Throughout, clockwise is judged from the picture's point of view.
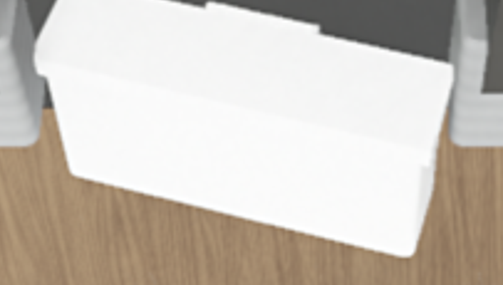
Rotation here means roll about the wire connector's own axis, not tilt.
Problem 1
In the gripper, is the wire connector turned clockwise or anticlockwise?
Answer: Clockwise
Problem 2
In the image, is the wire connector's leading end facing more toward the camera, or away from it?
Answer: Away
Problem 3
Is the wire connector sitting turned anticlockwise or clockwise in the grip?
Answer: Clockwise
